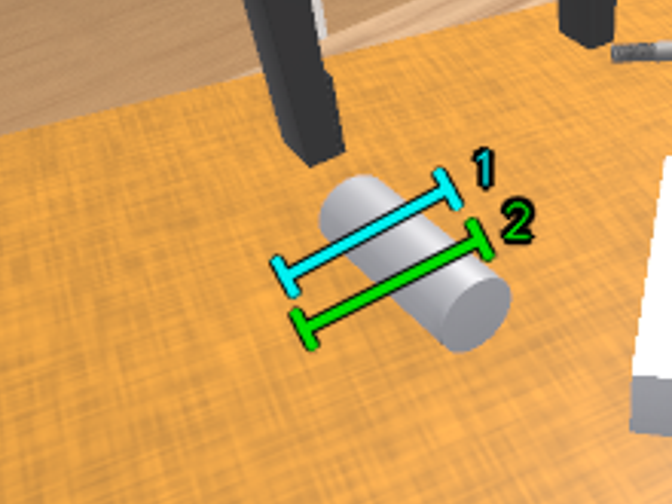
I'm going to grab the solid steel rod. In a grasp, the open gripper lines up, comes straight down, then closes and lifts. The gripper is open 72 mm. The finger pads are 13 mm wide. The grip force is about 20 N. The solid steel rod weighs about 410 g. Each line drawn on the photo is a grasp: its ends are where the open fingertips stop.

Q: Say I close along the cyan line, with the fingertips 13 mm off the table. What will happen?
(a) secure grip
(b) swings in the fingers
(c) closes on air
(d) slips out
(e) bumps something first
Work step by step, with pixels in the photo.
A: Open fingertips: [285, 276] and [447, 188]
Way in: clear.
The fingers overlap it by 17 mm from their tips.
Width at the pads: 29 mm
Once gripped, the pads press on it head-on.
Weight: about 410 g
Center of mass: [411, 259], 26 mm horizontally from the middle of where it's gripped
The pads can hold that.
Answer: a
